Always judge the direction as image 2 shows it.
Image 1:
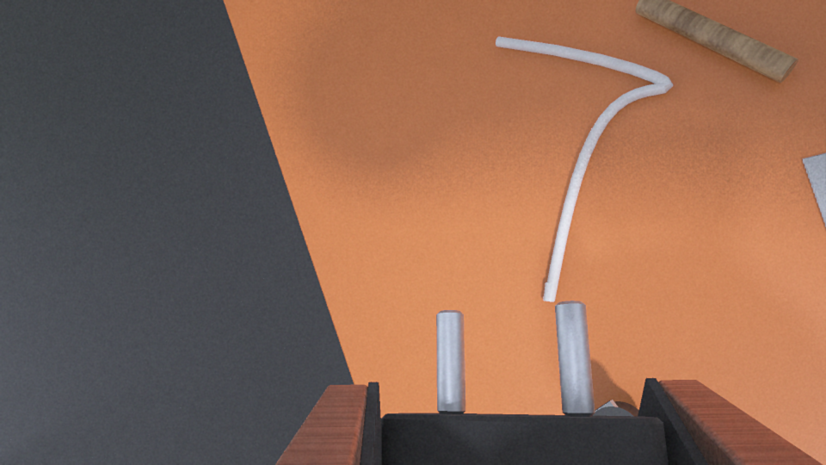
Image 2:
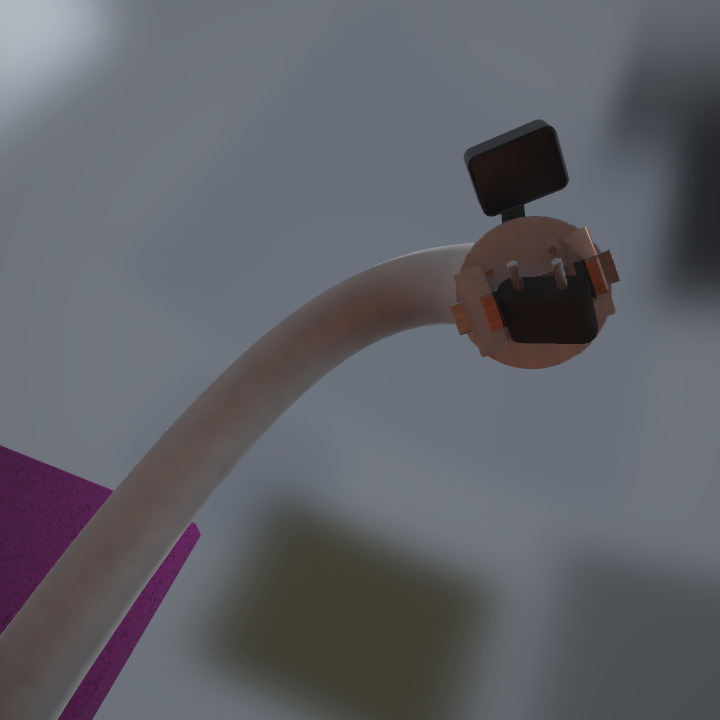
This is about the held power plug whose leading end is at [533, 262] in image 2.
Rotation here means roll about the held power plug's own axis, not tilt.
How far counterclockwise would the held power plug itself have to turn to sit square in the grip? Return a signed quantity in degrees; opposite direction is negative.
27
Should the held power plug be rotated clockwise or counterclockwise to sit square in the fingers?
Counterclockwise
